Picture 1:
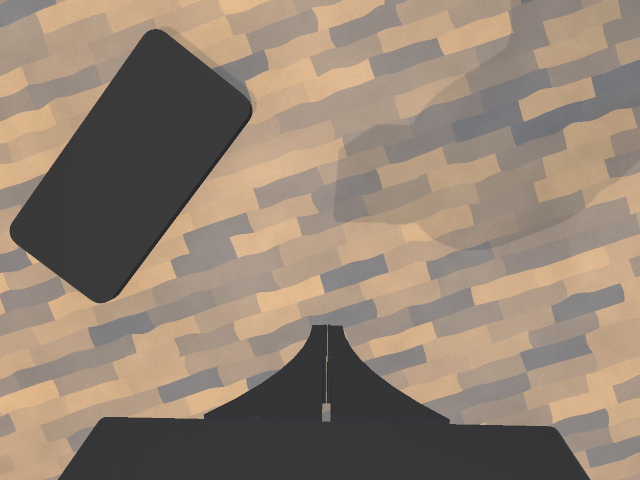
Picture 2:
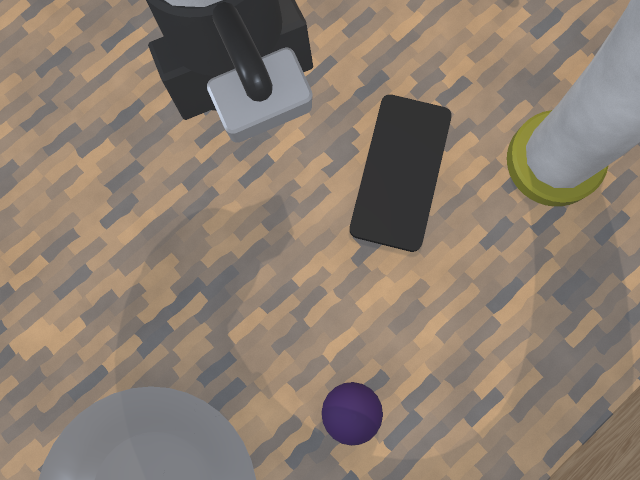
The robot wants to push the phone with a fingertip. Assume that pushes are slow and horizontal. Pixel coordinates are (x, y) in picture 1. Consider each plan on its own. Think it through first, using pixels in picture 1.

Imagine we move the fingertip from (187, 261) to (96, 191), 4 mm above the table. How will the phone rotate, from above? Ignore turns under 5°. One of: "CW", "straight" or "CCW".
Center of mass: (130, 171)
Looking along the push, its line passes 21 mm left of the center of mass.
Pushing on the left turns it clockwise.
Answer: CW

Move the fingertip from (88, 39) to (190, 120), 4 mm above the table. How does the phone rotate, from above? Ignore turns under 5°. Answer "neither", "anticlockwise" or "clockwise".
Center of mass: (130, 171)
Looking along the push, its line passes 43 mm left of the center of mass.
Pushing on the left turns it clockwise.
Answer: clockwise

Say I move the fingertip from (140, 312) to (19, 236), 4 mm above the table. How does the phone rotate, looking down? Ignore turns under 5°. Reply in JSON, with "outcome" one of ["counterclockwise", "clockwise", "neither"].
Center of mass: (130, 171)
Looking along the push, its line passes 67 mm left of the center of mass.
Pushing on the left turns it clockwise.
Answer: {"outcome": "clockwise"}

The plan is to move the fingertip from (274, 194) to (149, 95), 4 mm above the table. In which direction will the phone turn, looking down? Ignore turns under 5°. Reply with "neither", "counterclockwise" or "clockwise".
Center of mass: (130, 171)
Looking along the push, its line passes 40 mm right of the center of mass.
Pushing on the right turns it counterclockwise.
Answer: counterclockwise

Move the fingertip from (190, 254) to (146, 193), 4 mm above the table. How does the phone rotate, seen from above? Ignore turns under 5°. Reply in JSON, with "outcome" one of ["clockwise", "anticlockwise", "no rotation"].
Center of mass: (130, 171)
The line of the push goes through the center of mass.
That leaves almost no lever to turn it.
Answer: {"outcome": "no rotation"}

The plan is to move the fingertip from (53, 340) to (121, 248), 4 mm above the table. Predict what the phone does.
Center of mass: (130, 171)
Looking along the push, its line passes 21 mm right of the center of mass.
Pushing on the right turns it counterclockwise.
Answer: It slides, and turns counterclockwise by about 10° (seen from above).
